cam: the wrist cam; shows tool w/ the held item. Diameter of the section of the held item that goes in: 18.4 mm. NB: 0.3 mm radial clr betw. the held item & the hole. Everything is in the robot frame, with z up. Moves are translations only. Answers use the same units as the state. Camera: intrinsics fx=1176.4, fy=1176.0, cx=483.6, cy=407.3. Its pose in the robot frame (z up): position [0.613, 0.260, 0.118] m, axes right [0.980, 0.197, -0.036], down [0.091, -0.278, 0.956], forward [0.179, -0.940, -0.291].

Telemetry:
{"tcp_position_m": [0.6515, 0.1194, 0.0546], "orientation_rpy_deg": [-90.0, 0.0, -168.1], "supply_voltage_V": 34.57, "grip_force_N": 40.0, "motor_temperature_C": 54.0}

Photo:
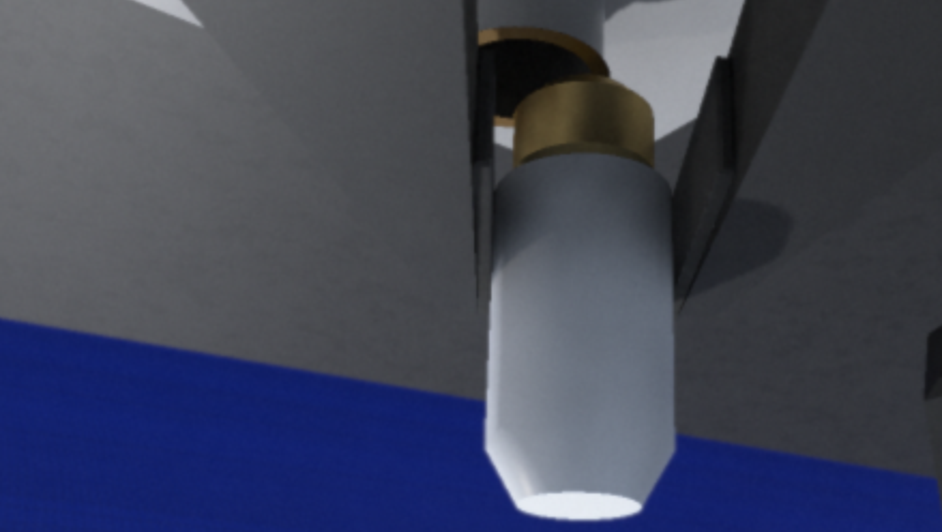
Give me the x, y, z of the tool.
[0.6515, 0.1194, 0.0546]
